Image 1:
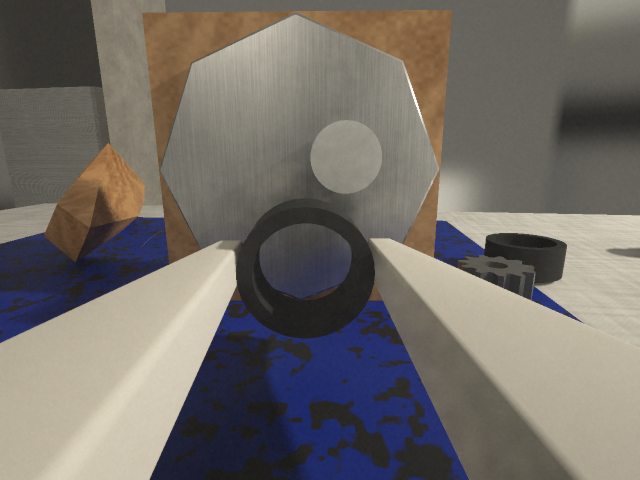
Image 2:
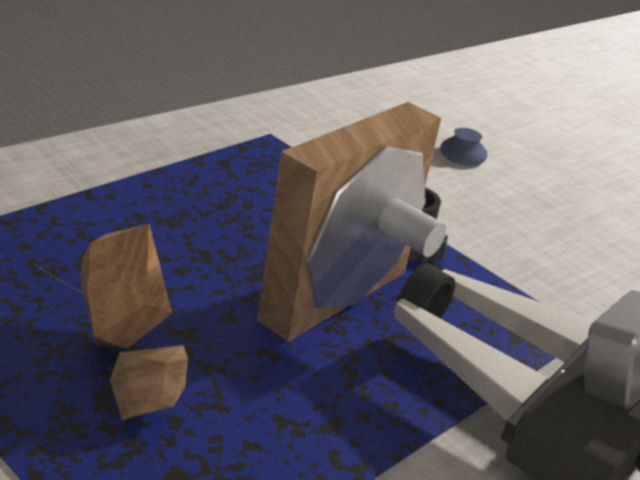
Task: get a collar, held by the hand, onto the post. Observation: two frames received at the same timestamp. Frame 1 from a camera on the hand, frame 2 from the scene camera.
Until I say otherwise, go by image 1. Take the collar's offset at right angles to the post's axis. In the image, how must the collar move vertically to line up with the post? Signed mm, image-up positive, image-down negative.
+29.4 mm
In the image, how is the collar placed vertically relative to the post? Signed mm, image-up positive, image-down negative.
-29.4 mm
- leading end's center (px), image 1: x=305, y=257
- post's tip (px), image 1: x=346, y=157
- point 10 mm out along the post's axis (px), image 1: x=348, y=158
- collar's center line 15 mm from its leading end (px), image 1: x=305, y=274
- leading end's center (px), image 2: x=413, y=291
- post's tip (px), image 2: x=434, y=240
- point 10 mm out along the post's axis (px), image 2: x=449, y=248
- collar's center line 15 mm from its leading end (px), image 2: x=435, y=304
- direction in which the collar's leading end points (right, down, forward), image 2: [-0.77, -0.44, 0.45]
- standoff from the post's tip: 1.1 mm
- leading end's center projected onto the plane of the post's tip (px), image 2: x=411, y=290
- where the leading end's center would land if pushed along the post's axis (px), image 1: x=305, y=256
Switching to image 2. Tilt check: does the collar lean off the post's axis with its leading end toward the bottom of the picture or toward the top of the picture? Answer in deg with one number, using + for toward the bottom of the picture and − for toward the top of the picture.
1
